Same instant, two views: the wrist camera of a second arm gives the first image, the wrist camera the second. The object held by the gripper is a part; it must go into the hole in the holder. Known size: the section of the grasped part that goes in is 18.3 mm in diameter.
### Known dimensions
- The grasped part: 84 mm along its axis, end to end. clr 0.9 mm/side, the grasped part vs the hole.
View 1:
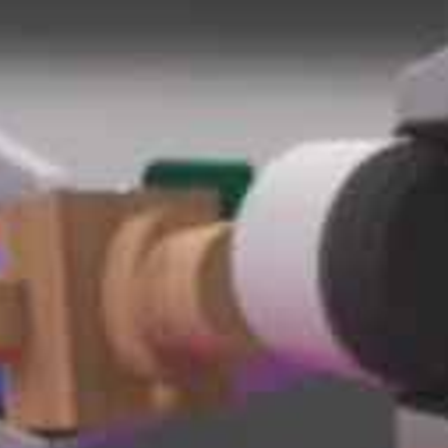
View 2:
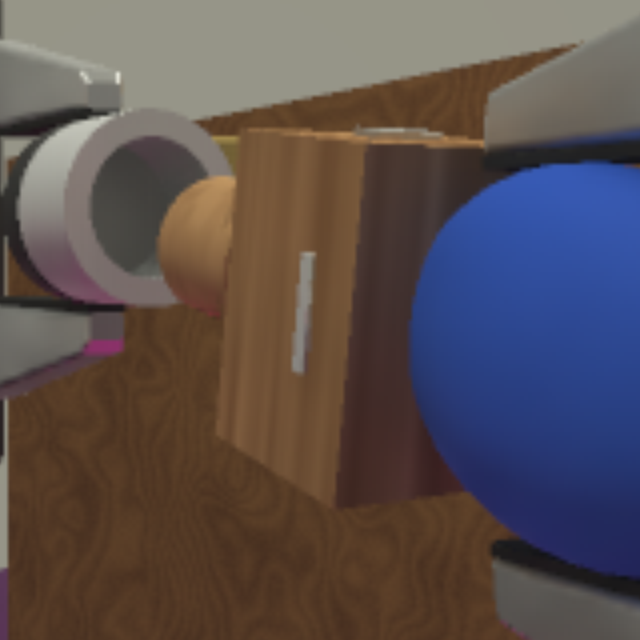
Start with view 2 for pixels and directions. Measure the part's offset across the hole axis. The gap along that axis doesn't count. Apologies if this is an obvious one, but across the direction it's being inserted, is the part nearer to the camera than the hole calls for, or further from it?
further
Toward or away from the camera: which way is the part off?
Away from the camera
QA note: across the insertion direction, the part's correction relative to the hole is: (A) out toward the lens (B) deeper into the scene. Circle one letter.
A
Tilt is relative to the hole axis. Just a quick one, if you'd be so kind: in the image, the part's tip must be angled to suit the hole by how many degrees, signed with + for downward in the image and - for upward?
+10°
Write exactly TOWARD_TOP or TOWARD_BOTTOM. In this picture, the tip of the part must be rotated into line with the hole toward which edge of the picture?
TOWARD_BOTTOM
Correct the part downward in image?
No
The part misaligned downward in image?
Yes
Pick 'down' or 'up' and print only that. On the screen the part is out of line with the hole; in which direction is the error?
down
